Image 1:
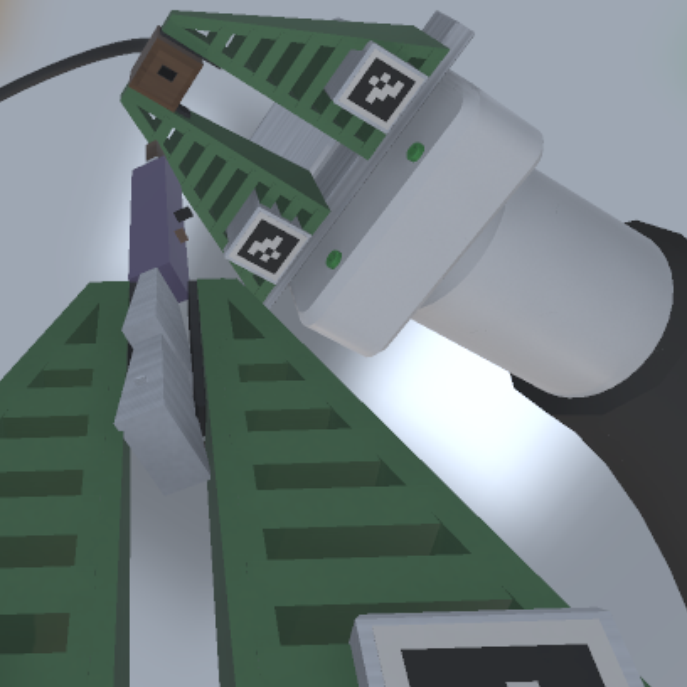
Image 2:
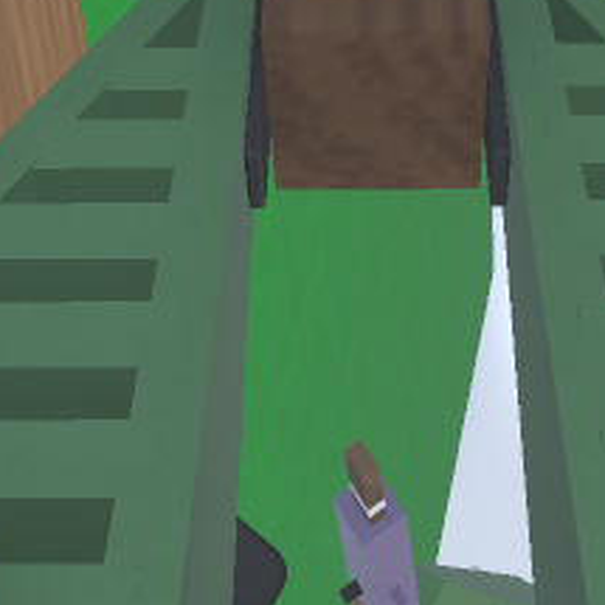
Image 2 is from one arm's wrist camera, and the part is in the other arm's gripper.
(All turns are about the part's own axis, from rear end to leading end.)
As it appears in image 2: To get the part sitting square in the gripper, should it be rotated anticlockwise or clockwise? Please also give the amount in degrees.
anticlockwise, 24.8°
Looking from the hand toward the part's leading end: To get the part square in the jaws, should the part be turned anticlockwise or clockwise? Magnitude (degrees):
clockwise, 24.8°
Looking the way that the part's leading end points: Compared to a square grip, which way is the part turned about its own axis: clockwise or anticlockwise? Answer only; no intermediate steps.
anticlockwise
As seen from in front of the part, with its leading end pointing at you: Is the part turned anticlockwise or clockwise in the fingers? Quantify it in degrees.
clockwise, 24.8°
